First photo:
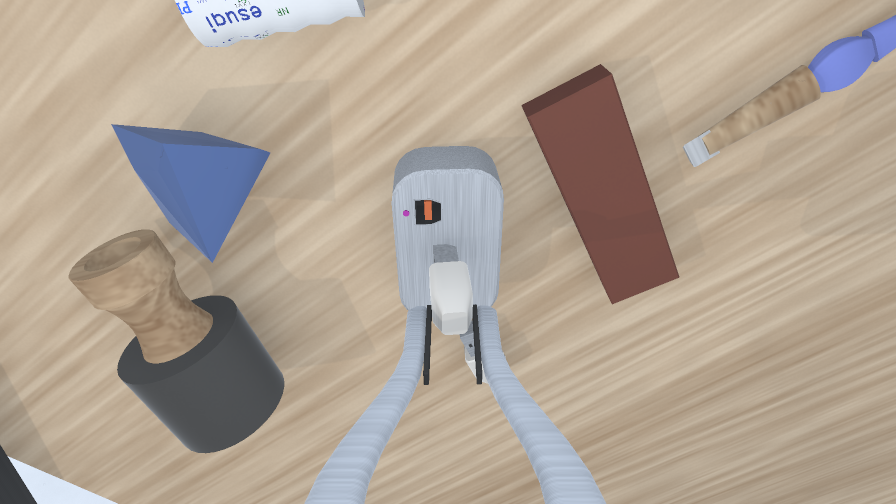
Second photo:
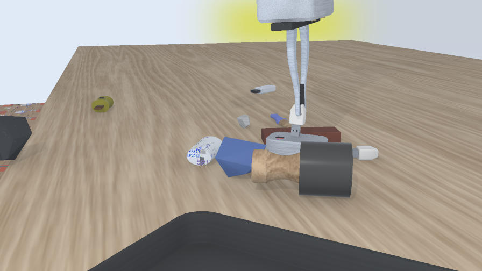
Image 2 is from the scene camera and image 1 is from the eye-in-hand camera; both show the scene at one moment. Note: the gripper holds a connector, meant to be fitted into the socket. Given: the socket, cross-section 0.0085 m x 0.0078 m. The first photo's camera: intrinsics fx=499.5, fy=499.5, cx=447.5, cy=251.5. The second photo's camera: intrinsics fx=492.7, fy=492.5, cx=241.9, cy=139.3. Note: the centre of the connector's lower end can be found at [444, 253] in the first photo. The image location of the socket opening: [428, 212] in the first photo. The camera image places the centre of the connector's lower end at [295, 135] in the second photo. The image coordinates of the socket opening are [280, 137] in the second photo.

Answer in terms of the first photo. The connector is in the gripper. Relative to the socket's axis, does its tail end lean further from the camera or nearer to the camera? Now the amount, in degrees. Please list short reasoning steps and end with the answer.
Tip at [444, 253]
30 mm back along its center line: [454, 322]
If it were straight, that would be at [449, 317]
The difference has a component of 5.2 px further from the camera
At about 2.78 px/mm, that's 5.2 / 2.78 = 1.9 mm
Its tail end leans asin(1.9 / 30) = 4° that way, so its tip points nearer to the camera
Answer: 4 degrees further
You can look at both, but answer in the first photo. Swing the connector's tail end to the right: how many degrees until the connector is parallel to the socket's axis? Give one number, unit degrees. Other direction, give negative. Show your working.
Tip at [444, 253]
30 mm back along its center line: [454, 322]
If it were straight, that would be at [449, 317]
The difference has a component of 5.3 px to the right
At about 3.73 px/mm, that's 5.3 / 3.73 = 1.4 mm
Its tail end leans asin(1.4 / 30) = 3° that way, so its tip points to the left
Answer: -3
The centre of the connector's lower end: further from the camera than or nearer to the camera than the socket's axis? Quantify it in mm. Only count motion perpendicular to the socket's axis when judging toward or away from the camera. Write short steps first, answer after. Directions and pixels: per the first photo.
The first photo: tip at [444, 253], socket at [428, 212]
The second photo: tip at [295, 135], socket at [280, 137]
Let g be the gap along the axis, d the offset away from the first photo's camera, and s the offset to the right in the first photo
s ≈ 4.5 mm
In the first photo it looks 13.2 mm out along the axis: 0.5 g + 0.87 d - 0.03 s = 13.2
In the second photo it looks 2.1 mm out along the axis: 0.96 g - 0.08 d + 0.25 s = 2.1
Solving: g = 2.2 mm, d = 14.1 mm
Answer: 14.1 mm further
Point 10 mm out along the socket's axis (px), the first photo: [428, 229]
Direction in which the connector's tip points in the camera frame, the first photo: [-0.09, -0.61, 0.78]
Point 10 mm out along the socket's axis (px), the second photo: [280, 127]
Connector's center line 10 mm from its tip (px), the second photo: [296, 125]
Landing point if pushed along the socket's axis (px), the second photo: [295, 137]
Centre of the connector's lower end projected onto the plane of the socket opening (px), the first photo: [444, 250]
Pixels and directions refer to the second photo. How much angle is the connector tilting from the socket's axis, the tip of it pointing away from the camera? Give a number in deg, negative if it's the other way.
-2
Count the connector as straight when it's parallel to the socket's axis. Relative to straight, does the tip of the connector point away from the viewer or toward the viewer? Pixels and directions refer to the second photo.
toward
